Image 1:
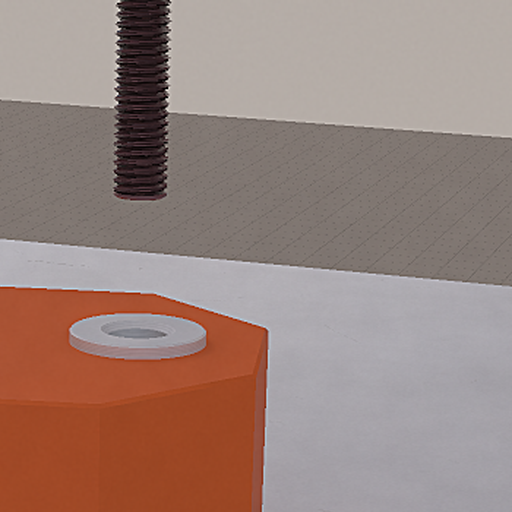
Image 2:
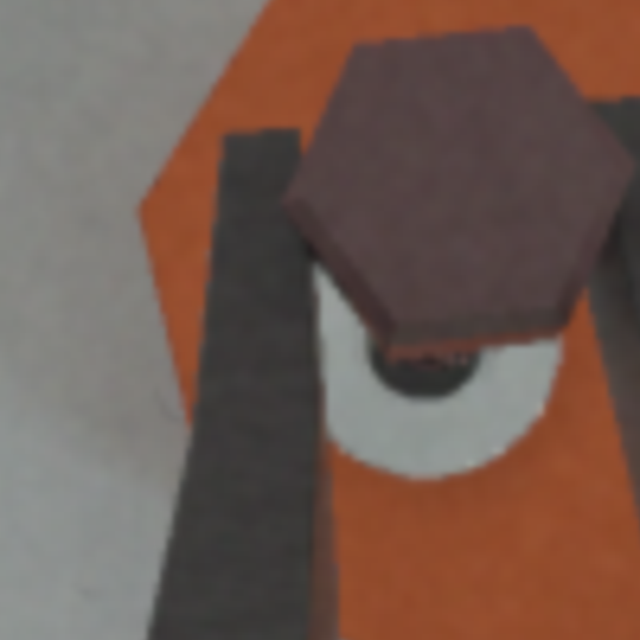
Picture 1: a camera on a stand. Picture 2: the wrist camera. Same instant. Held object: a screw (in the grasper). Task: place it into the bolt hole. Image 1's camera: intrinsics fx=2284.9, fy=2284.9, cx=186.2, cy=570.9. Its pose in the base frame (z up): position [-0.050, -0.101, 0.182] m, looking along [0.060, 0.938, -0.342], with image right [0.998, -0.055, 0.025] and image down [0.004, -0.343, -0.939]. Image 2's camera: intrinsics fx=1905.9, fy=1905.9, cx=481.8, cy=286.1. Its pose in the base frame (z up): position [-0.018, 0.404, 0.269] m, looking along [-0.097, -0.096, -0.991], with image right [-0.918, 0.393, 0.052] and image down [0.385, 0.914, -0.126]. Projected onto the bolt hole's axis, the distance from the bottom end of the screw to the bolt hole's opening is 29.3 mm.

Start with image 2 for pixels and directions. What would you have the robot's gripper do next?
It's lined up and straight, so guide it straight in.
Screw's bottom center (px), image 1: (140, 195)
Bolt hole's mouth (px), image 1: (138, 329)
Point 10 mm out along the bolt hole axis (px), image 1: (138, 284)
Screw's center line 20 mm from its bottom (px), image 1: (141, 101)
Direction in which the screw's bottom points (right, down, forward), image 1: [-0.03, 0.94, 0.34]
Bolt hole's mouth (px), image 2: (425, 339)
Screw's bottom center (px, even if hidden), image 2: (433, 310)
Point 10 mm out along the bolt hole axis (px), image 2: (427, 330)
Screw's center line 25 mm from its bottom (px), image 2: (440, 274)
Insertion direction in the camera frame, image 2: [-0.05, 0.13, 0.99]
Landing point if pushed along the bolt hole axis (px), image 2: (426, 340)
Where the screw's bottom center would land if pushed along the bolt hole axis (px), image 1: (137, 329)
